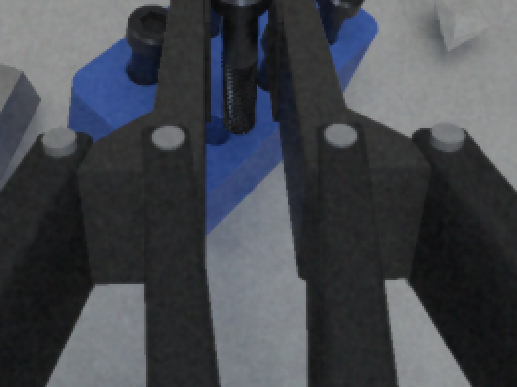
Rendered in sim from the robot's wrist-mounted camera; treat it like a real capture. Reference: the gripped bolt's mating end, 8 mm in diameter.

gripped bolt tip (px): (238, 122)
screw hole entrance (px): (214, 129)
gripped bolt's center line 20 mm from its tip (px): (239, 71)
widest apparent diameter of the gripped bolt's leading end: 32 px
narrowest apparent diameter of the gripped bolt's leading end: 27 px
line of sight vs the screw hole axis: 35 deg
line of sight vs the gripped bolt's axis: 34 deg
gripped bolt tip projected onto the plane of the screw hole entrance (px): (235, 131)
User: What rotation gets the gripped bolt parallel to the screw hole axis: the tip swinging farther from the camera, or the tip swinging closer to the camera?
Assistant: closer
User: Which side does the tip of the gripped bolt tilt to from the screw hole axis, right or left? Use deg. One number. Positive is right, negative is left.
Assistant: 12
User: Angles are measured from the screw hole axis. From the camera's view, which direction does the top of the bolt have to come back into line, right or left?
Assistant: Right
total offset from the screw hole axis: 5.2 mm
